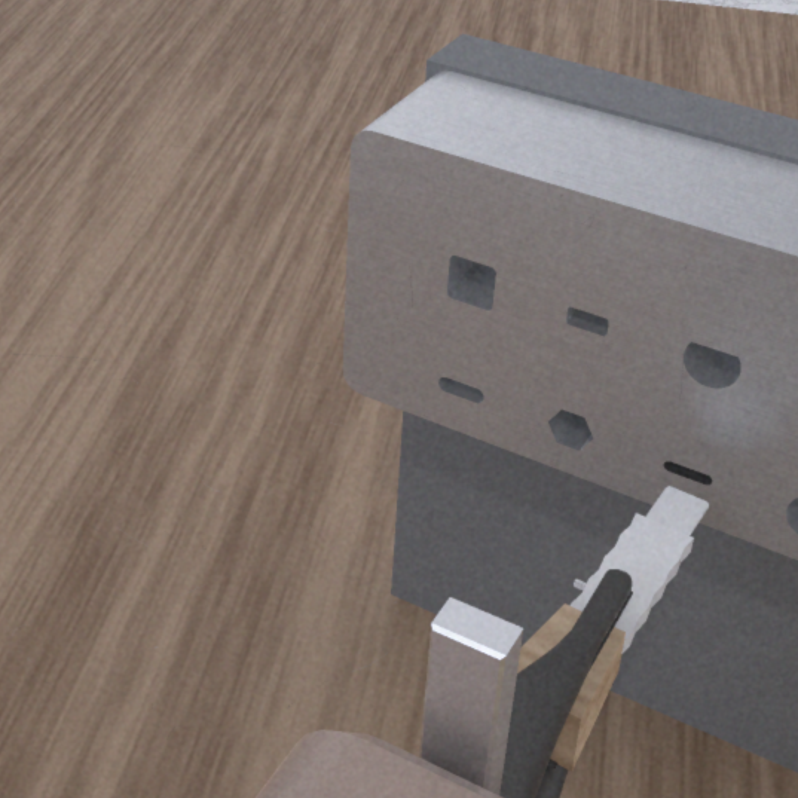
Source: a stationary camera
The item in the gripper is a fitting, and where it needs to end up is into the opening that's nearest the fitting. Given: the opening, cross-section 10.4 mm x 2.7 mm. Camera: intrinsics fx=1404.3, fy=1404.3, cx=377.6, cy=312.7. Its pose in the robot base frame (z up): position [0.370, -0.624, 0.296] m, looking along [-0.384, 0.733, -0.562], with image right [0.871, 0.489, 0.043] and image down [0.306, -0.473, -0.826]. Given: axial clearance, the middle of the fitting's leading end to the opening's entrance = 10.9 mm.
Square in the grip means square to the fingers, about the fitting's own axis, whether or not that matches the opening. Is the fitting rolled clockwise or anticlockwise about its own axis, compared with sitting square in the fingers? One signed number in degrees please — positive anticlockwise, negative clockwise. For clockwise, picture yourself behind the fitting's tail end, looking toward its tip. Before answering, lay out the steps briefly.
Across its tip, its midline runs from (667, 487) to (708, 504)
Square in the fingers, that would run from (667, 487) to (708, 504)
So it's rolled about 0°
So: 0

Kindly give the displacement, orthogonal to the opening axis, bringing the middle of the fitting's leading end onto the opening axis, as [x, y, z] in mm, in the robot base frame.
[-3.1, 0.0, -3.4]

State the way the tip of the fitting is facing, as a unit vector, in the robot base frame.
[0.06, 1.00, 0.03]

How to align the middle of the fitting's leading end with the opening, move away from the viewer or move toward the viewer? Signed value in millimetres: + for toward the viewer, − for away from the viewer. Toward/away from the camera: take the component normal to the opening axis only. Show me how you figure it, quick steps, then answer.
Tip at (687, 496), opening at (687, 473)
Gap along the axis ≈ 10.9 mm
Pushed straight in, it lands at (705, 465)
Its miss has a component of 15.3 px toward the viewer
Scale that way ≈ 3.77 px/mm
Offset = 15.3 / 3.77 = 4.1 mm
So: -4.1

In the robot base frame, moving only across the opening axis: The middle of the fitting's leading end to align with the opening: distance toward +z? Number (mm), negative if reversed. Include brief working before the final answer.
Move to the right ≈ -2.3 mm, along [0.97, 0.00, -0.23]
Move away from the viewer ≈ 4.0 mm, along [-0.23, 0.00, -0.97]
z: -2.3 × -0.23 + 4.0 × -0.97 = -3.4 mm
So: -3.4

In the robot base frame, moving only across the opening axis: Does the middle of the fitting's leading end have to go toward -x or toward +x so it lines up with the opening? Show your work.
Move to the right ≈ -2.3 mm, along [0.97, 0.00, -0.23]
Move away from the viewer ≈ 4.0 mm, along [-0.23, 0.00, -0.97]
x: -2.3 × 0.97 + 4.0 × -0.23 = -3.2 mm
So: -x

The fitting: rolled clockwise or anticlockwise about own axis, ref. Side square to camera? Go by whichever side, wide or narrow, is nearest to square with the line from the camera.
Anticlockwise

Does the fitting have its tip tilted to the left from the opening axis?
No

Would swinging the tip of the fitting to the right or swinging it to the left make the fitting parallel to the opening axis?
Left
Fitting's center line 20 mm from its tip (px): (646, 557)
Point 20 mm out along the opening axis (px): (654, 530)
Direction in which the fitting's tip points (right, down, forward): [0.54, -0.48, 0.69]
